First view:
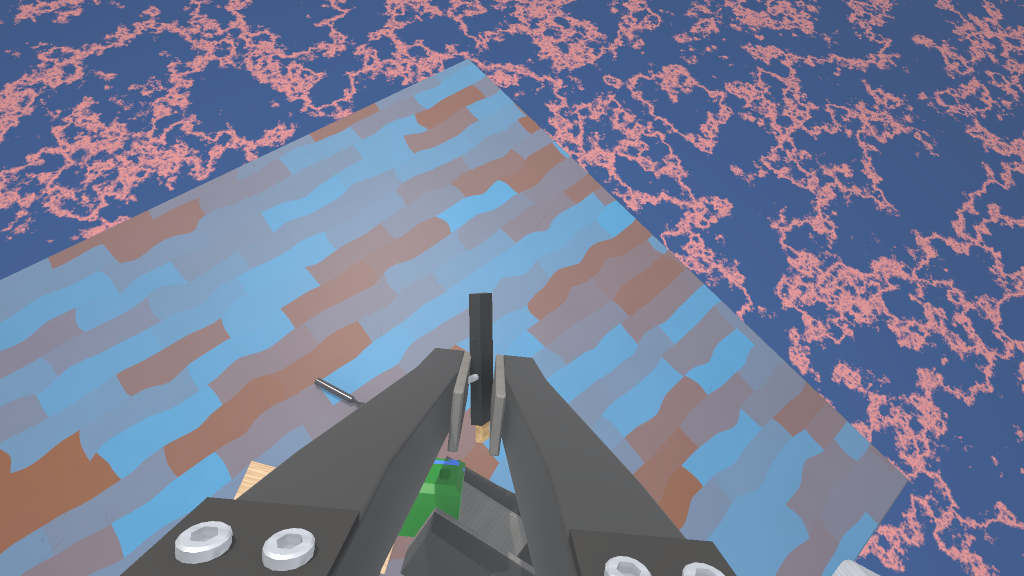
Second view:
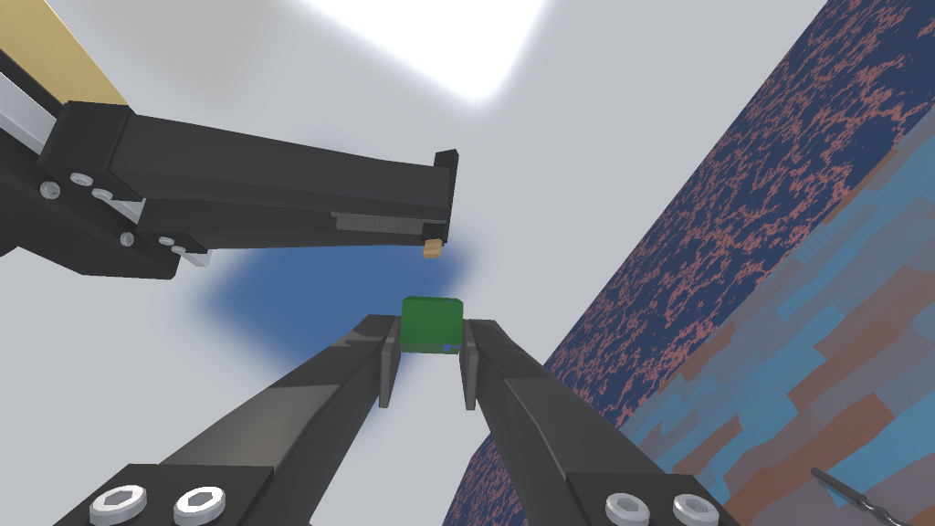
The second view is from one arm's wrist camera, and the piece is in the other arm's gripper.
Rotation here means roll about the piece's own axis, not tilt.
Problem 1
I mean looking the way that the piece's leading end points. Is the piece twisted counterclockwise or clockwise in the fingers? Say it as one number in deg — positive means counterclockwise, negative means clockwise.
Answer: -26

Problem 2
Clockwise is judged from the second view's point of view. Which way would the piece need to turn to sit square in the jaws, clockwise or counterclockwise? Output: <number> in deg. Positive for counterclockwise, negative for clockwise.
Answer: -26
